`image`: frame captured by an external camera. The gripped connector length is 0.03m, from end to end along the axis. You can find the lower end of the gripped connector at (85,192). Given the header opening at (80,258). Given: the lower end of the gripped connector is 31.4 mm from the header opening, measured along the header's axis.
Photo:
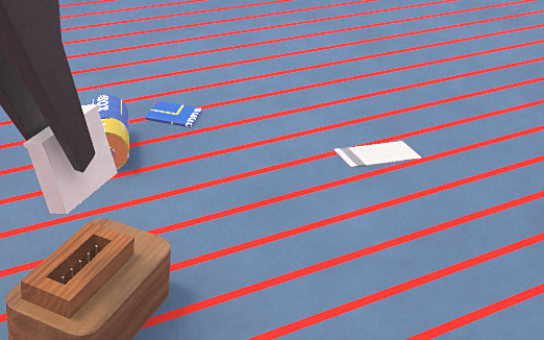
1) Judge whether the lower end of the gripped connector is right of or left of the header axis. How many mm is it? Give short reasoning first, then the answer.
Leading end at (85,192), header at (80,258)
Gap along the axis ≈ 31.4 mm
Pushed straight in, it lands at (85,258)
Its miss has a component of 5.7 px right
Scale that way ≈ 2.49 px/mm
Offset = 5.7 / 2.49 = 2.3 mm
Answer: right, 2.3 mm
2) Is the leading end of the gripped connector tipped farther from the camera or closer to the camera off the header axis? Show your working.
Leading end at (85,192)
10 mm back along its center line: (77,169)
If it were straight, that would be at (84,170)
The difference has a component of 2.1 px farther from the camera
At about 1.34 px/mm, that's 2.1 / 1.34 = 1.6 mm
Its upper end leans asin(1.6 / 10) = 9° that way, so its leading end points closer to the camera
Answer: closer
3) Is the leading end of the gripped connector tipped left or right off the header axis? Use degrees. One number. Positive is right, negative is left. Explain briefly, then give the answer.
Leading end at (85,192)
10 mm back along its center line: (77,169)
If it were straight, that would be at (84,170)
The difference has a component of 7.4 px left
At about 2.65 px/mm, that's 7.4 / 2.65 = 2.8 mm
Its upper end leans asin(2.8 / 10) = 16° that way, so its leading end points right
Answer: 16
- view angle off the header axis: 53 degrees
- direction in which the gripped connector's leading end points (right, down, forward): [0.25, 0.91, 0.33]
